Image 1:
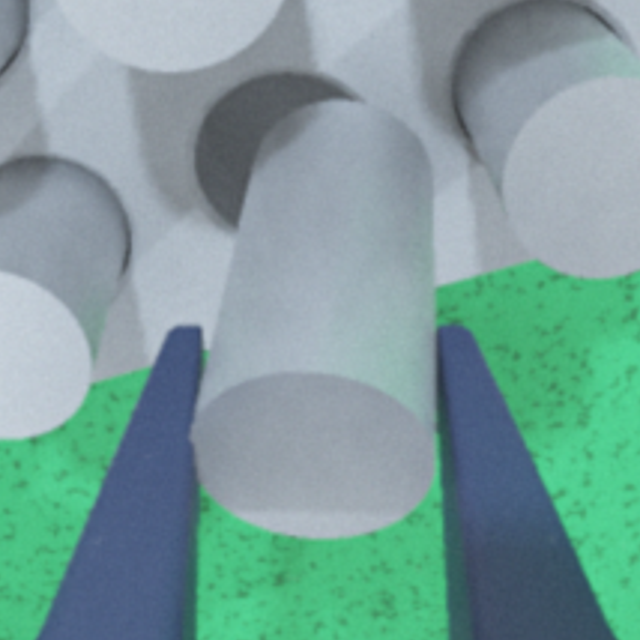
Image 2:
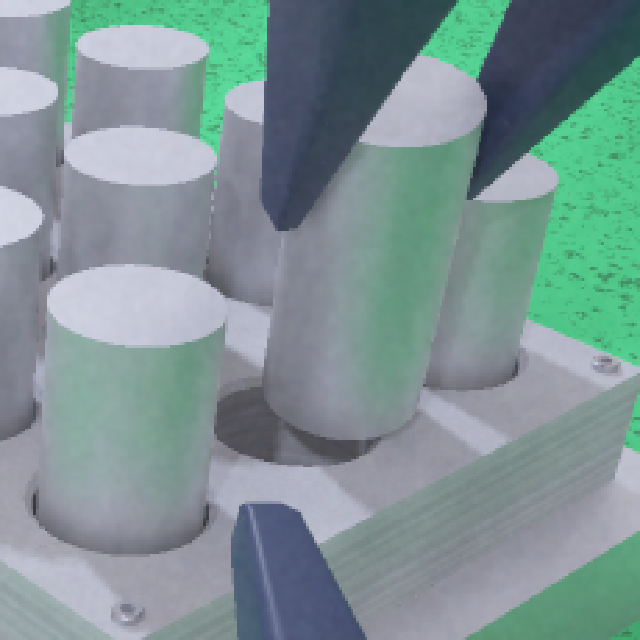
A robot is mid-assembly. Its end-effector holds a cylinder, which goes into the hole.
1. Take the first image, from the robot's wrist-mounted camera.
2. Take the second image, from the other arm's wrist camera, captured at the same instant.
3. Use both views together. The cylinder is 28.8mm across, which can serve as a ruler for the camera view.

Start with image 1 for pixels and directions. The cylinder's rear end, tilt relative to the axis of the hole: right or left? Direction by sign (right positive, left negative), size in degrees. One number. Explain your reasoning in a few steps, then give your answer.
Tip at [343, 179]
50 mm back along its center line: [318, 399]
If it were straight, that would be at [364, 347]
The difference has a component of 48.2 px left
At about 8.31 px/mm, that's 48.2 / 8.31 = 5.8 mm
Its rear end leans asin(5.8 / 50) = 7° that way, so its tip points right
=> -7

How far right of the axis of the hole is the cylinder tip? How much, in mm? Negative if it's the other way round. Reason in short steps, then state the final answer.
Tip at [343, 179], hole at [286, 163]
Gap along the axis ≈ 5.2 mm
Pushed straight in, it lands at [341, 167]
Its miss has a component of 54.7 px right
Scale that way ≈ 6.09 px/mm
Offset = 54.7 / 6.09 = 9.0 mm
=> 9.0

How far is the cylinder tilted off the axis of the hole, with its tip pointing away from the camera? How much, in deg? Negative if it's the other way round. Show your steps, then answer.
Tip at [343, 179]
50 mm back along its center line: [318, 399]
If it were straight, that would be at [364, 347]
The difference has a component of 53.0 px away from the camera
At about 6.87 px/mm, that's 53.0 / 6.87 = 7.7 mm
Its rear end leans asin(7.7 / 50) = 9° that way, so its tip points towards the camera
=> -9

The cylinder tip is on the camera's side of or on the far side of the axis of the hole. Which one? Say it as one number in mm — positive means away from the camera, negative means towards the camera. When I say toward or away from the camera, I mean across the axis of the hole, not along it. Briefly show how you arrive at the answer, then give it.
Image 1: tip at [343, 179], hole at [286, 163]
Image 2: tip at [340, 387], hole at [292, 419]
Let g be the gap along the axis, d the offset away from image 1's camera, and s the offset to the right in image 1
s ≈ 9.0 mm
In image 1 it looks 2.6 mm out along the axis: 0.38 g + 0.92 d - 0.06 s = 2.6
In image 2 it looks 6.8 mm out along the axis: 0.87 g - 0.38 d + 0.31 s = 6.8
Solving: g = 5.2 mm, d = 1.3 mm
=> 1.3
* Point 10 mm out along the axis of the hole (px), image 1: [286, 187]
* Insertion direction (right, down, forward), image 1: [0.00, -0.56, 0.83]
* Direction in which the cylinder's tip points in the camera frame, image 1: [0.10, -0.68, 0.72]
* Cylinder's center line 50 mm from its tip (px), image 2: [383, 153]
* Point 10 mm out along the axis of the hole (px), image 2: [299, 371]
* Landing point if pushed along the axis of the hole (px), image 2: [336, 412]

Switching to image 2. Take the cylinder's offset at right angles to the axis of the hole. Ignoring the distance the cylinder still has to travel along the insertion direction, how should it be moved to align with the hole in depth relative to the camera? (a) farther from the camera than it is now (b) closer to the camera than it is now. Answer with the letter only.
b
